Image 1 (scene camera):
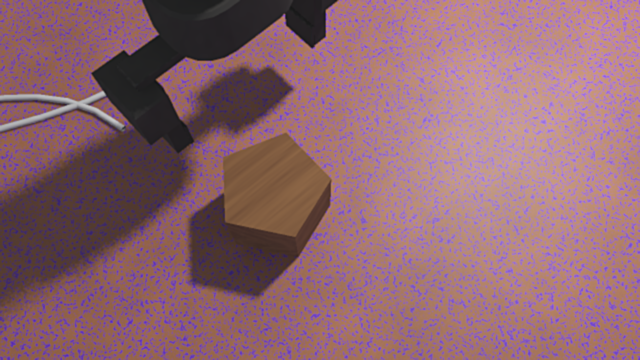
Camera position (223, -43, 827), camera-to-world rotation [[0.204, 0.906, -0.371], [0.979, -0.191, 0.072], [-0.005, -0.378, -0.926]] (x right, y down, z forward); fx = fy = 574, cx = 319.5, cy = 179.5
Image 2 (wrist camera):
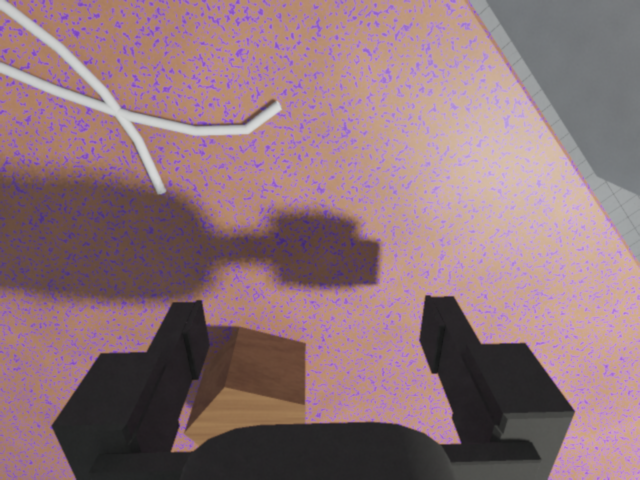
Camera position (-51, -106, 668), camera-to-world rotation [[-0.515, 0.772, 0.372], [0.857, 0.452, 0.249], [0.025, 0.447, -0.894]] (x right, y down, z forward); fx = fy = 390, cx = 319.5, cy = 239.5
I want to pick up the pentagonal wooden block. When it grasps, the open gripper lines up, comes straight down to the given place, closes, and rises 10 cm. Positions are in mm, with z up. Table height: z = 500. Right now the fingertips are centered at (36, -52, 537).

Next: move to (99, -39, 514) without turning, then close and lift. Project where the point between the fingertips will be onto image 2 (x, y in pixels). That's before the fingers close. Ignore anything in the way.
(275, 383)

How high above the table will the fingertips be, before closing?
14 mm

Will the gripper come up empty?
No.

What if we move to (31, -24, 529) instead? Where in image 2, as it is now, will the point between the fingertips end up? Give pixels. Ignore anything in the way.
(373, 325)
